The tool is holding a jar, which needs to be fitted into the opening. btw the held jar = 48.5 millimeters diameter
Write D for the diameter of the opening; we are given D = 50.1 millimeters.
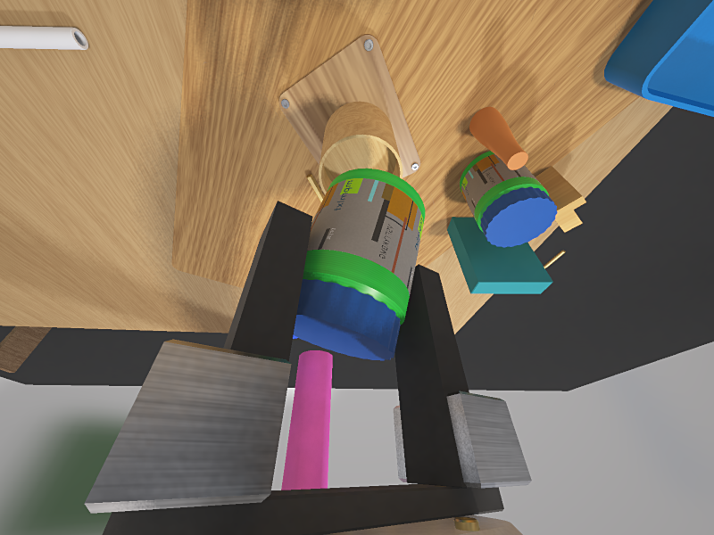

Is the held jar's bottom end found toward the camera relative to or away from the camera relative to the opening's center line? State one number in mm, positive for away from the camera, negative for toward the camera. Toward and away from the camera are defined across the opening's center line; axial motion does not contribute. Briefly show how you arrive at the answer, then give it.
Leading end at (375, 207), opening at (360, 178)
Gap along the axis ≈ 44.8 mm
Pushed straight in, it lands at (370, 162)
Its miss has a component of 14.9 px toward the camera
Scale that way ≈ 1.5 px/mm
Offset = 14.9 / 1.5 = 9.9 mm
Answer: -9.9

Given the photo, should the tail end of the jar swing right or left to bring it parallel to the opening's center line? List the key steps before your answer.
Leading end at (375, 207)
50 mm back along its center line: (344, 299)
If it were straight, that would be at (384, 292)
The difference has a component of 40.5 px left
At about 2.64 px/mm, that's 40.5 / 2.64 = 15.3 mm
Its tail end leans asin(15.3 / 50) = 18° that way, so its leading end points right
Answer: right

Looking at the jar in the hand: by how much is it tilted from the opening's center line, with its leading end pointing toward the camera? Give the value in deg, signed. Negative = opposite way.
9
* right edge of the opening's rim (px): (400, 174)
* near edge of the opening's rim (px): (356, 137)
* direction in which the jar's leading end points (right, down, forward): [0.28, -0.84, 0.47]
